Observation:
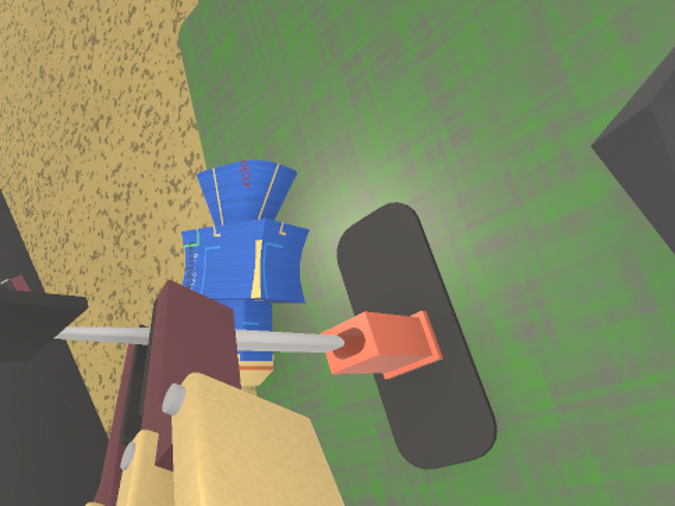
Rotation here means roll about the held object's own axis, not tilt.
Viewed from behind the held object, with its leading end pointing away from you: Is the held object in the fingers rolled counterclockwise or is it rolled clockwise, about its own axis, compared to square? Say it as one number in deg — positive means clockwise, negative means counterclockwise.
21
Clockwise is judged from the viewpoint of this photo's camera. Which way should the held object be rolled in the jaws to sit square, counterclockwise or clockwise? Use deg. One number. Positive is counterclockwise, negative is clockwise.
21
